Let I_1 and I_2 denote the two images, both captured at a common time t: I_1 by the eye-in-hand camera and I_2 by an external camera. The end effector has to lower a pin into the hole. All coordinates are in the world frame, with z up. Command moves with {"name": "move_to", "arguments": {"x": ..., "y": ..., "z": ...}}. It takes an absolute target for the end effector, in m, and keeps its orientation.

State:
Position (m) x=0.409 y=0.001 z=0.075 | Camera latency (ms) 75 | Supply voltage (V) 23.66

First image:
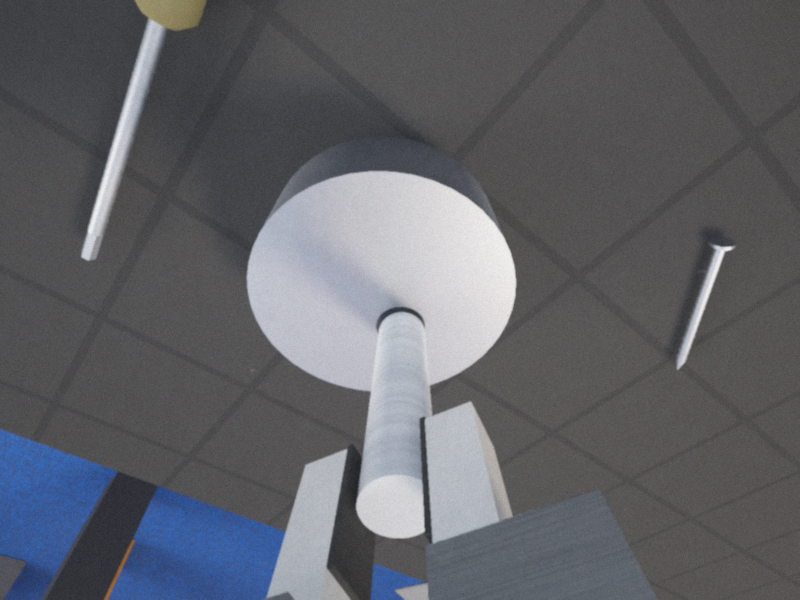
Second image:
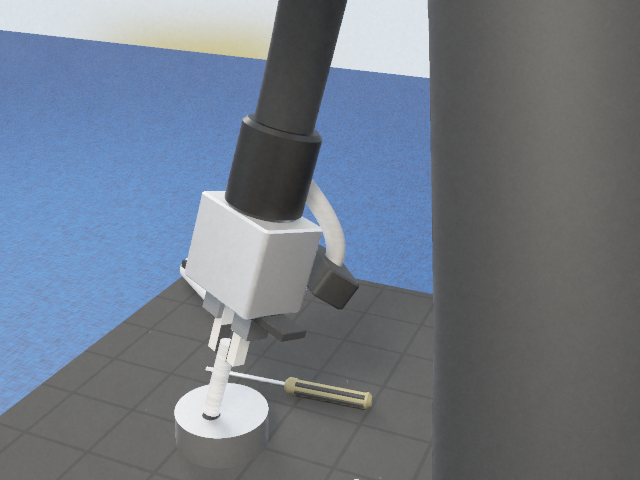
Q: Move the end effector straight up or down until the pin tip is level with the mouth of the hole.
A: {"name": "move_to", "arguments": {"x": 0.409, "y": 0.001, "z": 0.072}}
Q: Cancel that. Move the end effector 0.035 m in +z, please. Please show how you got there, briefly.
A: Now at x=0.409 y=0.001 z=0.075
Move by x=0.000 y=0.000 z=0.035
x: 0.409 + 0.000 = 0.409
y: 0.001 + 0.000 = 0.001
z: 0.075 + 0.035 = 0.110
Answer: {"name": "move_to", "arguments": {"x": 0.409, "y": 0.001, "z": 0.110}}
